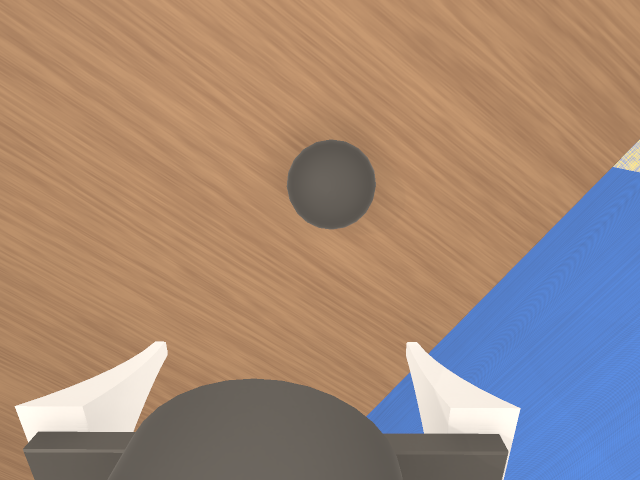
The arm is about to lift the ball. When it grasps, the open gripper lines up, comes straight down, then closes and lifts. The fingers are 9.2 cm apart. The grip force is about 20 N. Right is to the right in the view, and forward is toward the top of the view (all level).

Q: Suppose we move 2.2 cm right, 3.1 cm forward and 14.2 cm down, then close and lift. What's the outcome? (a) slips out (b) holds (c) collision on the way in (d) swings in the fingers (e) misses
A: a

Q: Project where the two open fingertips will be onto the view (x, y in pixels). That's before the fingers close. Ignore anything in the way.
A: (271, 189) and (398, 189)

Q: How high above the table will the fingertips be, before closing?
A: 5.9 cm
